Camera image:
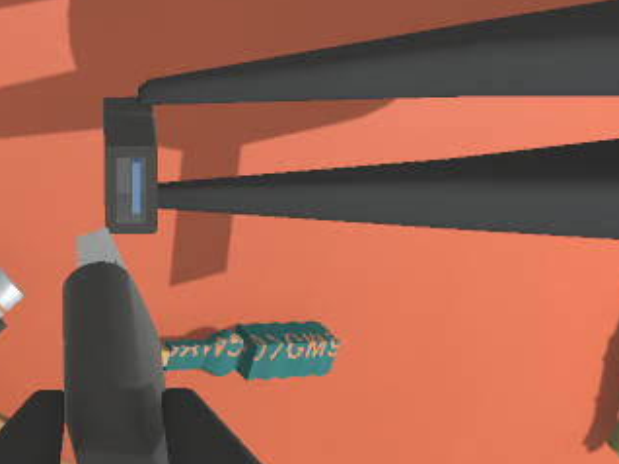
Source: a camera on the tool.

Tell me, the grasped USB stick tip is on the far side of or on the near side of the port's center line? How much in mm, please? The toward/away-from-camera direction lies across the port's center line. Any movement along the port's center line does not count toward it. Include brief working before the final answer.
Tip at (107, 266), port at (131, 190)
Gap along the axis ≈ 41.1 mm
Pushed straight in, it lands at (105, 144)
Its miss has a component of 47.4 px to the near side
Scale that way ≈ 5.42 px/mm
Offset = 47.4 / 5.42 = 8.7 mm
Answer: near side, 8.7 mm
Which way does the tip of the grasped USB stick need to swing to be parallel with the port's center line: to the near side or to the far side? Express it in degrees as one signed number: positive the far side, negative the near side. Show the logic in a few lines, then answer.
If it were straight, the grasped USB stick would be seen about 29° from end-on
It's seen about 32° from end-on
Its rear end leans 32 - 29 = 3° to the far side, so its tip points to the near side
Answer: +3
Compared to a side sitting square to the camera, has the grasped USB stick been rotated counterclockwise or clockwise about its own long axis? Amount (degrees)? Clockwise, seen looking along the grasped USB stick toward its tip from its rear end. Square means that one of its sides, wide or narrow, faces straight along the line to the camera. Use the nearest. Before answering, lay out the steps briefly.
Across its tip, its midline runs from (92, 271) to (122, 260)
Square to the camera, that would run from (91, 267) to (123, 264)
So it's rolled about 18° counterclockwise
Answer: counterclockwise, 18°
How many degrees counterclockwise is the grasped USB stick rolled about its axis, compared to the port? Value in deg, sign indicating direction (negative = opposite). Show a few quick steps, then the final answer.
Across its tip, its midline runs from (92, 271) to (122, 260)
Matched to the port, that would run from (91, 266) to (123, 265)
So it's rolled about 21° counterclockwise
Answer: +21
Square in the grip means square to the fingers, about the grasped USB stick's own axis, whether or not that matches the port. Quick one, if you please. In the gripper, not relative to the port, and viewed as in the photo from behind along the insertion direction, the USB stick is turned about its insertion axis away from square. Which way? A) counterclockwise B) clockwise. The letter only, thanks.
A
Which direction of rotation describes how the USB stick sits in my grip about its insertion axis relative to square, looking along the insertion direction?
Counterclockwise
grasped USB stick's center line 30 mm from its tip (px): (118, 403)
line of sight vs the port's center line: 26°
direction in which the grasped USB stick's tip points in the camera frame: [-0.07, -0.52, 0.85]
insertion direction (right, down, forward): [-0.04, -0.48, 0.88]
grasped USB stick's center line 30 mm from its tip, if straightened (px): (109, 394)
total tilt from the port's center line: 3°
